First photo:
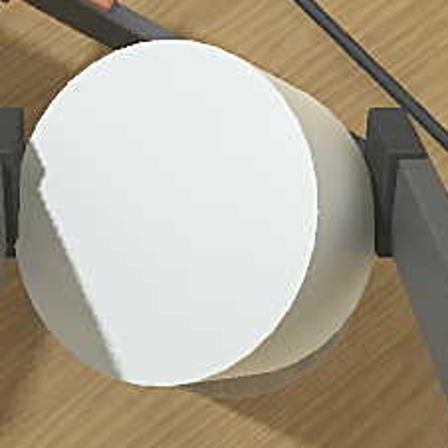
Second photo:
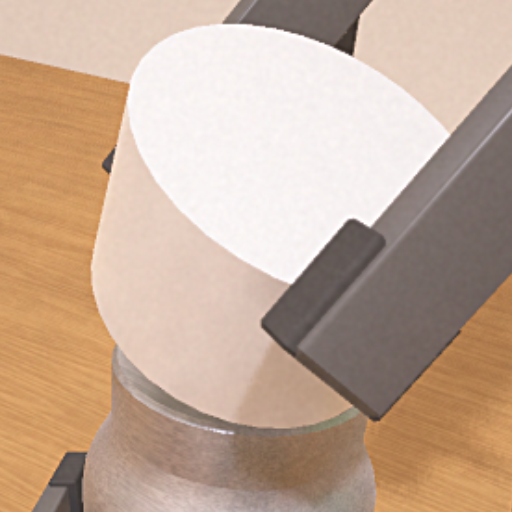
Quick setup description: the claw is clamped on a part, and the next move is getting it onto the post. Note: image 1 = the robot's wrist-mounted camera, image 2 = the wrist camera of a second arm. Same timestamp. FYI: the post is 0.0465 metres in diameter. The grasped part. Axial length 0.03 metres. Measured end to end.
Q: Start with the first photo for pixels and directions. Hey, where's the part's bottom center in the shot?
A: (234, 221)
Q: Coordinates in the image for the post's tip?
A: (237, 241)
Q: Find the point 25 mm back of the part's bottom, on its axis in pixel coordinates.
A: (168, 209)
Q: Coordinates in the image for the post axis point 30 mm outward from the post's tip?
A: (254, 221)
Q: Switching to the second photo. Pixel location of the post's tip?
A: (246, 357)
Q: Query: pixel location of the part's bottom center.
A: (247, 294)
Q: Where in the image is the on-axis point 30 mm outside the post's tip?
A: (266, 186)
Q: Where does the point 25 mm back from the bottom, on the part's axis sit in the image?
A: (306, 179)
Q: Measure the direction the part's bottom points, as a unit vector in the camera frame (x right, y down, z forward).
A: [-0.35, 0.50, 0.80]
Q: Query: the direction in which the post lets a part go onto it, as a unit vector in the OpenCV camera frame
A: [-0.12, 0.84, 0.53]
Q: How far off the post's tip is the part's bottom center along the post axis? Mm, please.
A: 12.8 mm
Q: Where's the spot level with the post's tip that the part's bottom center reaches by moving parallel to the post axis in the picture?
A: (239, 363)
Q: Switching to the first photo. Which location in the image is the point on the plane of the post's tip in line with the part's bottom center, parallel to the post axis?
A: (228, 230)
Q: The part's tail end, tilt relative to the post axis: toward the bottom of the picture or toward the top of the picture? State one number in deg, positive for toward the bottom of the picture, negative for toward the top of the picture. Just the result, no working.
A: 2
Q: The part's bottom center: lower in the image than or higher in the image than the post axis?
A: higher
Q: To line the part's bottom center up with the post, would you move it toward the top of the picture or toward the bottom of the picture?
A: down
